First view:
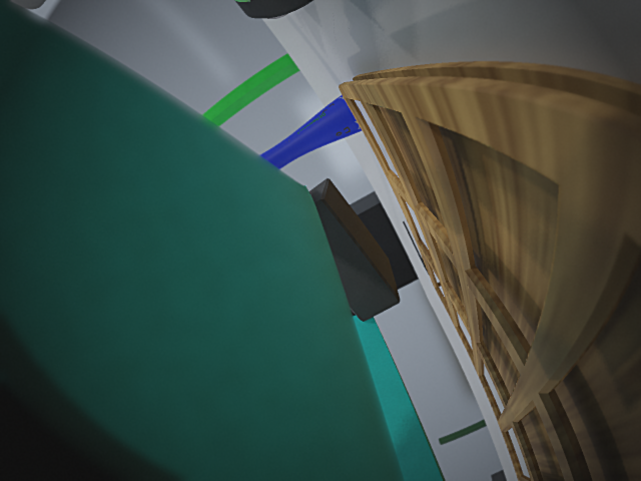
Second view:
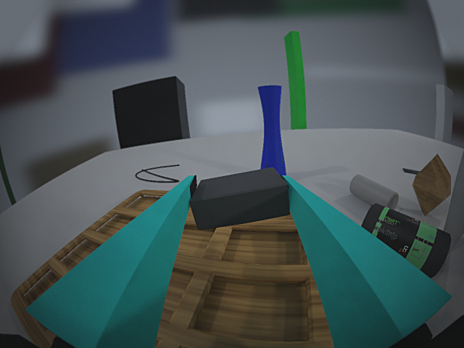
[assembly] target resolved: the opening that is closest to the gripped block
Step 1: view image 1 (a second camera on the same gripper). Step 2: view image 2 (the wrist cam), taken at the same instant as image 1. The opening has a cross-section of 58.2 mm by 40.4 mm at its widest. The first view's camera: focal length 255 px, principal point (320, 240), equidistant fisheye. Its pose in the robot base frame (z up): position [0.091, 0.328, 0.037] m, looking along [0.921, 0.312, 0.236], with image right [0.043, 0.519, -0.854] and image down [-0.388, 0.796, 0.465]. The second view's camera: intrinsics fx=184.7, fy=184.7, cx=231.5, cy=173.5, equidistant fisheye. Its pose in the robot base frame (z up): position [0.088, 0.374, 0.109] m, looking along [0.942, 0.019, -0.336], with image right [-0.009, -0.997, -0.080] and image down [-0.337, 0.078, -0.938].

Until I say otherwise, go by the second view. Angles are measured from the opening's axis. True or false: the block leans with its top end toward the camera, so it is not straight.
False
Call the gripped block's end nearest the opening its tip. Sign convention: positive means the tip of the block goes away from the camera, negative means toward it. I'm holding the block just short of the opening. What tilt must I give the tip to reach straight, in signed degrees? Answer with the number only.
3
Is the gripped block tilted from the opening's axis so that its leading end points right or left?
Right
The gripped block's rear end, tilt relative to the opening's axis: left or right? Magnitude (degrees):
Left, 7 degrees
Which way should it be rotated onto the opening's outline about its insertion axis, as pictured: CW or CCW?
CW
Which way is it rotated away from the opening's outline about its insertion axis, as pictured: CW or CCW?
CCW
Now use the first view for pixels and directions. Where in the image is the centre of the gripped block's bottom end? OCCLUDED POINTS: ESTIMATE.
(364, 235)
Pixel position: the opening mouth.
(411, 173)
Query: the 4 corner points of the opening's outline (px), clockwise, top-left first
(367, 106), (401, 117), (450, 249), (415, 205)
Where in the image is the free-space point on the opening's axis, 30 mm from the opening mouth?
(348, 207)
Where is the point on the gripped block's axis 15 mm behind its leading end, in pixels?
(336, 252)
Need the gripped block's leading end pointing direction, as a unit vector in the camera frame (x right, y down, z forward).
[0.79, -0.52, -0.32]
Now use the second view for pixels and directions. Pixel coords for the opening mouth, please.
(264, 242)
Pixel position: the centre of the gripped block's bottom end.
(242, 209)
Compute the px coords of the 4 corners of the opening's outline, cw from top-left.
(232, 225), (300, 227), (304, 263), (219, 258)
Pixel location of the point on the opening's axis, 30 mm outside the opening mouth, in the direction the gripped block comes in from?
(264, 209)
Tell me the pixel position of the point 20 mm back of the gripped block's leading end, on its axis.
(237, 182)
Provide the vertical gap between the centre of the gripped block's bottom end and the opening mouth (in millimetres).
30.3 mm
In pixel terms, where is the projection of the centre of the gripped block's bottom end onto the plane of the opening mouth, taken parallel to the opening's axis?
(244, 243)
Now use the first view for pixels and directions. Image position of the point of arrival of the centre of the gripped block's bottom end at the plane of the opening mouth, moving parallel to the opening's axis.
(424, 202)
